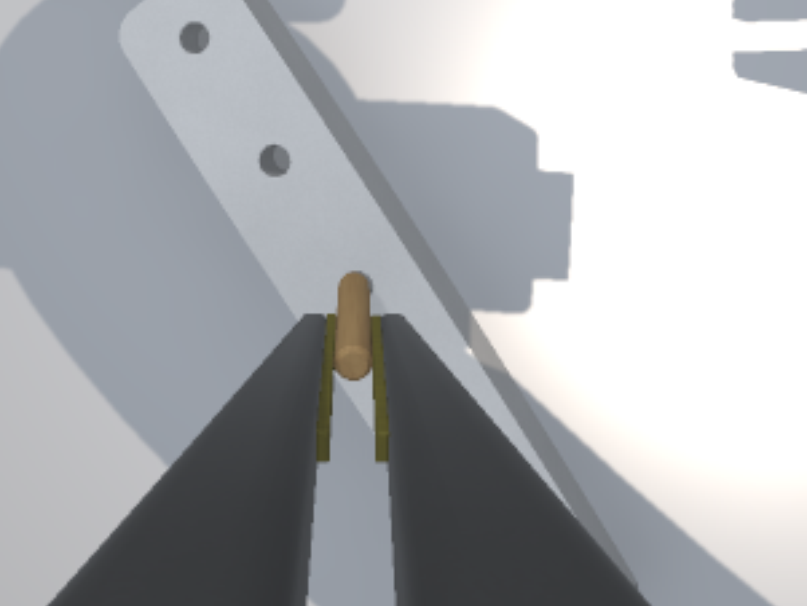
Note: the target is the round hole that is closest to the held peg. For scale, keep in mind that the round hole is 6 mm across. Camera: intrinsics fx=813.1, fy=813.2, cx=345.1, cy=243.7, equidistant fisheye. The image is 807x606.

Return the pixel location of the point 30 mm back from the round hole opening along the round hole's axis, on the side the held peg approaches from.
[318, 339]
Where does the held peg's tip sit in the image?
[353, 285]
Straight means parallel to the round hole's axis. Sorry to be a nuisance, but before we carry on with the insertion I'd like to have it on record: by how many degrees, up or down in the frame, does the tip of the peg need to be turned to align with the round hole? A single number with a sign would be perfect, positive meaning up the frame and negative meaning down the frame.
-3°
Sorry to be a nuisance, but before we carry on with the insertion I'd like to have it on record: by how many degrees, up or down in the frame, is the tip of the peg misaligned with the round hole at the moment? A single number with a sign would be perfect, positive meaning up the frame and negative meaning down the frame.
+3°
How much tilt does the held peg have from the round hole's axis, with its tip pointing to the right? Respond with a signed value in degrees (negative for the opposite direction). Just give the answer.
-11
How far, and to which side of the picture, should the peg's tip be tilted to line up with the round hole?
11° to the right
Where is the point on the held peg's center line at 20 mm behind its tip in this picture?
[353, 326]
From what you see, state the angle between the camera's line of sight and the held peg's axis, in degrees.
19
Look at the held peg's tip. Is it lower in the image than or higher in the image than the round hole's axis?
higher
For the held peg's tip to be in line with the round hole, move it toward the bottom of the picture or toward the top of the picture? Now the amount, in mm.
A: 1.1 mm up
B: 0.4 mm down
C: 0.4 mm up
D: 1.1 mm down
D
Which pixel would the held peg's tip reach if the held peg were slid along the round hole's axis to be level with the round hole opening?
[356, 281]
